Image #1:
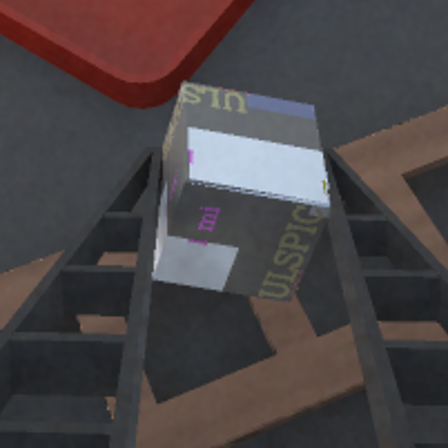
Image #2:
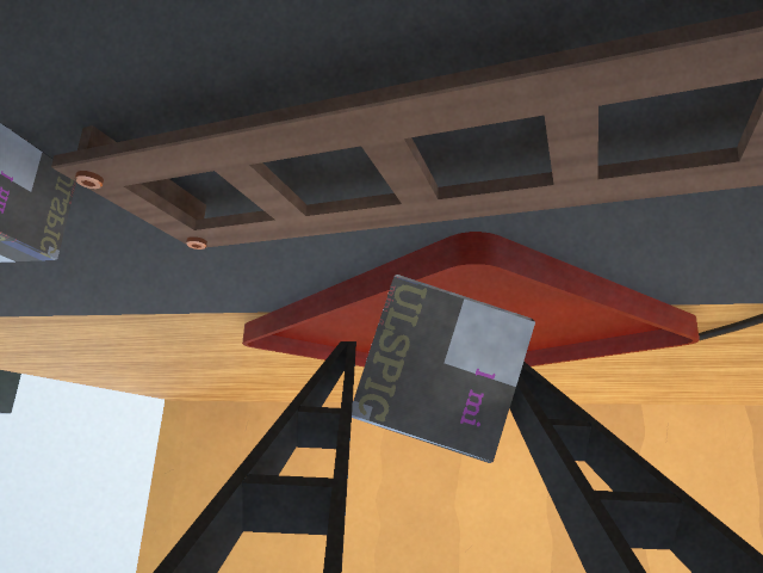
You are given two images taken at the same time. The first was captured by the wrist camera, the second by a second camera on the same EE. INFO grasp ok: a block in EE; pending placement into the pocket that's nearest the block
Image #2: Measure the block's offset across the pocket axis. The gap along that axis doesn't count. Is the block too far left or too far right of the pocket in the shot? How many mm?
Left, 5.8 mm
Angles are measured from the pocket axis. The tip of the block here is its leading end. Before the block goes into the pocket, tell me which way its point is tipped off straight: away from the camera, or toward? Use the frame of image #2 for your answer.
Toward
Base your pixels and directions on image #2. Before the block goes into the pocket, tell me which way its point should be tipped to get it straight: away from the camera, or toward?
Away
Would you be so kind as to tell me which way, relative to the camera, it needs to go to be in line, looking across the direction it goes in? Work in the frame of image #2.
Toward the camera
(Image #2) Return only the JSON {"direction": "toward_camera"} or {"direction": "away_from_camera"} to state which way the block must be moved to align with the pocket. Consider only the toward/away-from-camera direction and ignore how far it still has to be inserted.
{"direction": "toward_camera"}
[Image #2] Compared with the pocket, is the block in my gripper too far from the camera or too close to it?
It's too far from the camera.
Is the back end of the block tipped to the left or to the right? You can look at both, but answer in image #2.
left
